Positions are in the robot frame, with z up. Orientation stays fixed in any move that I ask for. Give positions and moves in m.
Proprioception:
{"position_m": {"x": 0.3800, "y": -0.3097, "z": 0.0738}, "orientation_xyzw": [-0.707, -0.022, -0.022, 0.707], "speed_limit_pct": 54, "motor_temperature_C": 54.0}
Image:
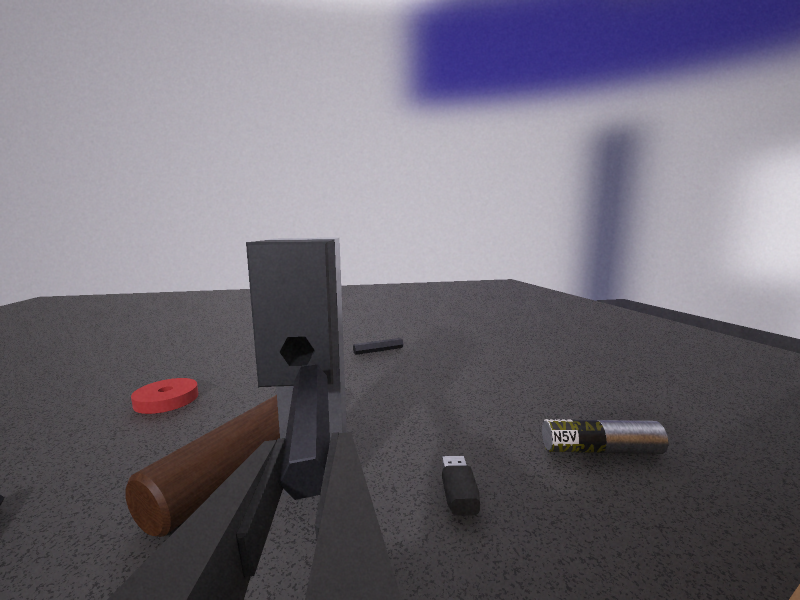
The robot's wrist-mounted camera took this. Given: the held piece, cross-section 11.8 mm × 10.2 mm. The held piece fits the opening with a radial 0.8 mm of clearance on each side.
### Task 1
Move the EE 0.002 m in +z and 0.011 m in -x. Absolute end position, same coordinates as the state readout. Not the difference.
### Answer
{"x": 0.3690, "y": -0.3097, "z": 0.0758}
